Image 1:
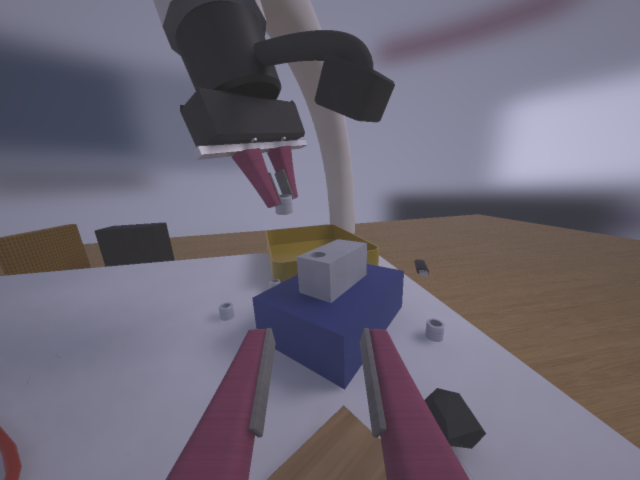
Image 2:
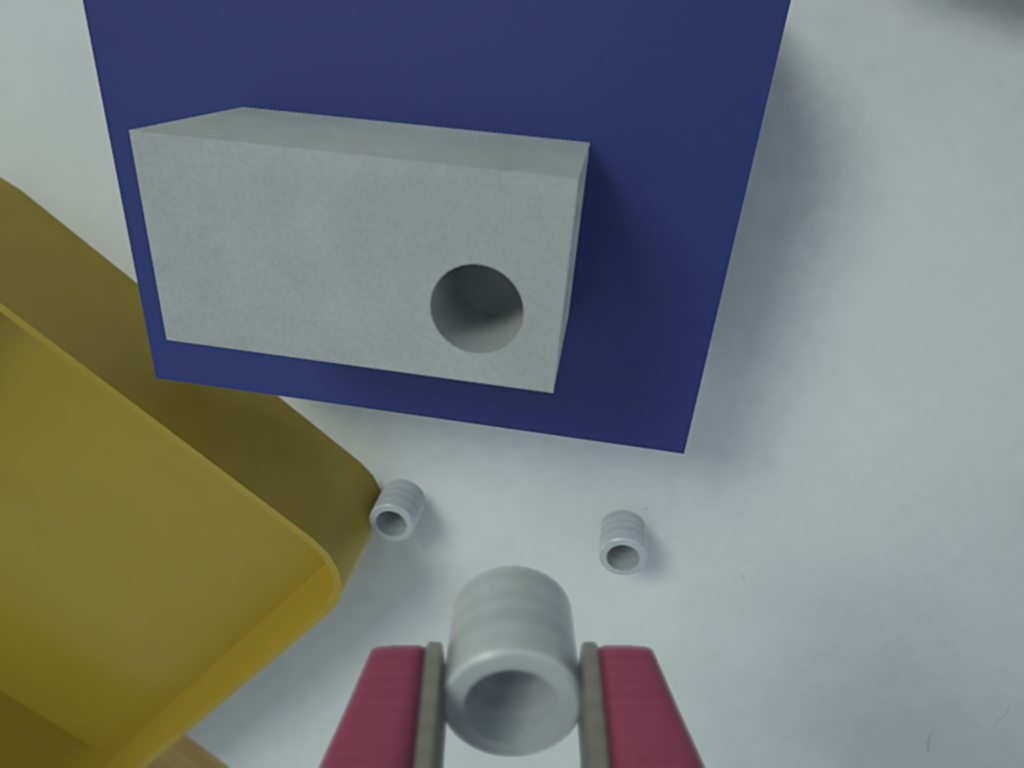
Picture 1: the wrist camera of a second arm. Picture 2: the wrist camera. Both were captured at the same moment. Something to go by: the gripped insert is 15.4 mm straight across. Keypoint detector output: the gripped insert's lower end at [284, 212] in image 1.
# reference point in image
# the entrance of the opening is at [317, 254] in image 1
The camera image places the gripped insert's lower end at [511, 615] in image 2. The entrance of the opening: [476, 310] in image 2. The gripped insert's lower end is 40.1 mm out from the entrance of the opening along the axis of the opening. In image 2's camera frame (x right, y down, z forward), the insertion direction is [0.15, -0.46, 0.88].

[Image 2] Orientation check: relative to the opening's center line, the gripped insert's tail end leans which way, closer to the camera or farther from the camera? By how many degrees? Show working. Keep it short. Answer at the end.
Leading end at [511, 615]
10 mm back along its center line: [511, 675]
If it were straight, that would be at [499, 681]
The difference has a component of 8.7 px closer to the camera
At about 5.9 px/mm, that's 8.7 / 5.9 = 1.5 mm
Its tail end leans asin(1.5 / 10) = 9° that way, so its leading end points farther from the camera
=> Closer, 9 degrees
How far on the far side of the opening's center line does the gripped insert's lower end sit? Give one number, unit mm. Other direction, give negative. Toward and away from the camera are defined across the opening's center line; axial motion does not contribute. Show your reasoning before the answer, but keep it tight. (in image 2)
Image 2: leading end at [511, 615], opening at [476, 310]
Image 1: leading end at [284, 212], opening at [317, 254]
Let g be the gap along the axis, d the offset away from image 2's camera, and s the offset to the right in image 2
s ≈ 18.3 mm
In image 2 it looks 32.4 mm out along the axis: 0.41 g + 0.89 d - 0.18 s = 32.4
In image 1 it looks 39.4 mm out along the axis: 0.95 g + 0.24 d - 0.21 s = 39.4
Solving: g = 40.0 mm, d = 21.7 mm
=> +21.7
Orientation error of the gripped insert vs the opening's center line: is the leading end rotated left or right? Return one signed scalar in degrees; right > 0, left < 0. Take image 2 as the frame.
-6
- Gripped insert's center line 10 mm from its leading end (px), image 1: [283, 201]
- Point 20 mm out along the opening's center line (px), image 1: [316, 233]
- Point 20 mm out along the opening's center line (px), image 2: [448, 362]
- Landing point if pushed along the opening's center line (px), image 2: [544, 447]
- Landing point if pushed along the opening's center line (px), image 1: [288, 254]
